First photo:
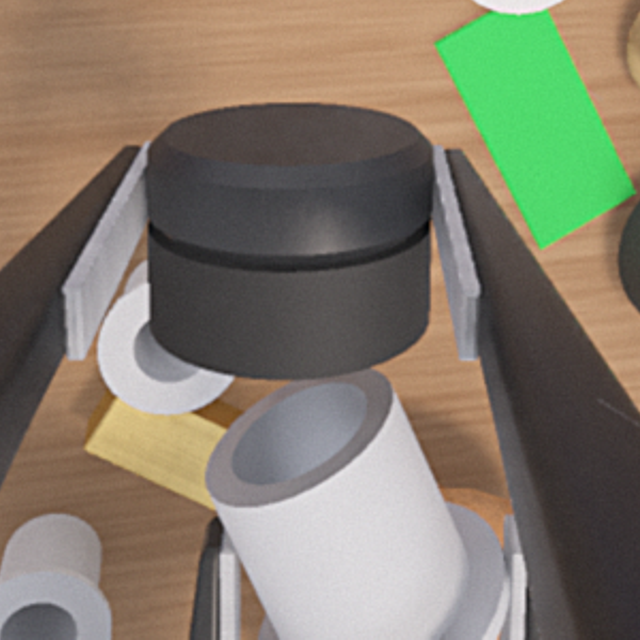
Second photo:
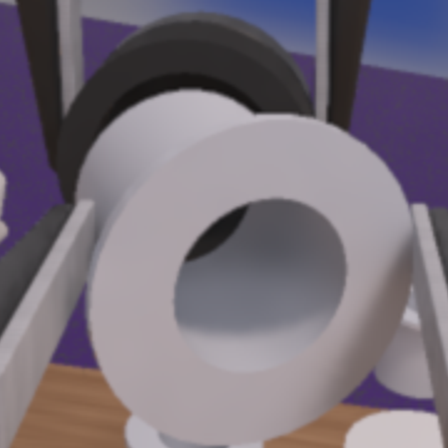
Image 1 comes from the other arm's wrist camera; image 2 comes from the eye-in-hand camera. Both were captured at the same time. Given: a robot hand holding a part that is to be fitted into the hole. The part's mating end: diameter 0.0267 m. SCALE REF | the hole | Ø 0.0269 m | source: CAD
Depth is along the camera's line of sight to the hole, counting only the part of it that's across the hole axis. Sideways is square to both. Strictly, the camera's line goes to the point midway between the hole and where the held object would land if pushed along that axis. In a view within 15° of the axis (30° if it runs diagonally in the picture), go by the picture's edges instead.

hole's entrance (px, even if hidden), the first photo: (290,310)
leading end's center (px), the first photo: (299,430)
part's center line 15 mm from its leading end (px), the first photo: (344,526)
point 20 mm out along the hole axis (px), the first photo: (290,454)
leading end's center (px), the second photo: (181,192)
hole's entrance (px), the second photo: (185,165)
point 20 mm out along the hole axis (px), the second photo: (167,215)
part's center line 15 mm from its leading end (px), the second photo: (219,236)
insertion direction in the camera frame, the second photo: [-0.03, -0.18, 0.98]
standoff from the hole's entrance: 15.7 mm
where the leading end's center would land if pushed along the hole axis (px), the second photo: (194,155)
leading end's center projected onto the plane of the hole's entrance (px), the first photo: (299,315)

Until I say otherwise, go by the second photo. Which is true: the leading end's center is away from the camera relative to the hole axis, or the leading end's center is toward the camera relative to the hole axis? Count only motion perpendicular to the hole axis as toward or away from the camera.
toward

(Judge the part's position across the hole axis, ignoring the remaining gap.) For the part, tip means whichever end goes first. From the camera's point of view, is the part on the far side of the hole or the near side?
The near side

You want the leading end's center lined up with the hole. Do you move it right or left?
left

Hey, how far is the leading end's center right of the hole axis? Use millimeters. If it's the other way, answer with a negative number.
+0.7
